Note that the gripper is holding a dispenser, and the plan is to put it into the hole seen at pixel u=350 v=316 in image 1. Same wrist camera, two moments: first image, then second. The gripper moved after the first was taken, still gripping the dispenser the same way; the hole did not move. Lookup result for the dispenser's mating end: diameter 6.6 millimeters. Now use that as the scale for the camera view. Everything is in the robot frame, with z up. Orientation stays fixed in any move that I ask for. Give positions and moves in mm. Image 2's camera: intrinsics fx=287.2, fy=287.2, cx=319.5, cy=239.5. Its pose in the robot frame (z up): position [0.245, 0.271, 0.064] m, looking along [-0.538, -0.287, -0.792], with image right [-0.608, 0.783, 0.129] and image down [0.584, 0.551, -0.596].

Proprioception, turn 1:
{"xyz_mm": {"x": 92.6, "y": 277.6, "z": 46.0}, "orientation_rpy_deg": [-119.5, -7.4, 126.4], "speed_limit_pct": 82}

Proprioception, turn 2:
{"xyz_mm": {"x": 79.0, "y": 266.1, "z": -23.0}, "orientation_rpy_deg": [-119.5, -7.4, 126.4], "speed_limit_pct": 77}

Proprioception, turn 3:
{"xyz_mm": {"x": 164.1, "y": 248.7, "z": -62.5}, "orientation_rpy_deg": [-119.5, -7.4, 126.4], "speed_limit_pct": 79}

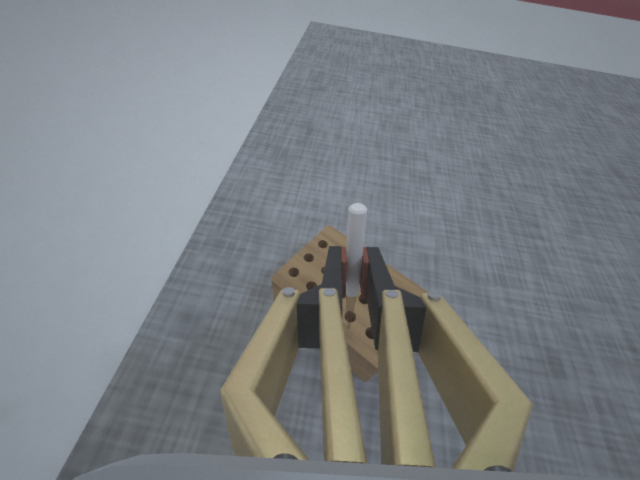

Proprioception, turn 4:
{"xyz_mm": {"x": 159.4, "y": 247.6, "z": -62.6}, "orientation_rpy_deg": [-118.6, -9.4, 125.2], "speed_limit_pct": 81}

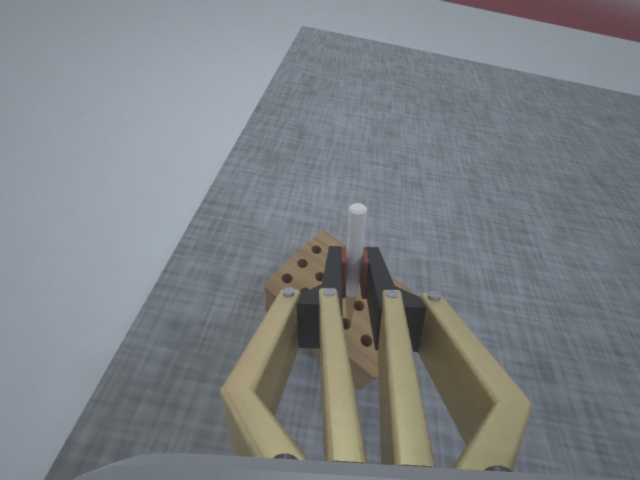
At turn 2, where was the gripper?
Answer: {"x": 79.0, "y": 266.1, "z": -23.0}
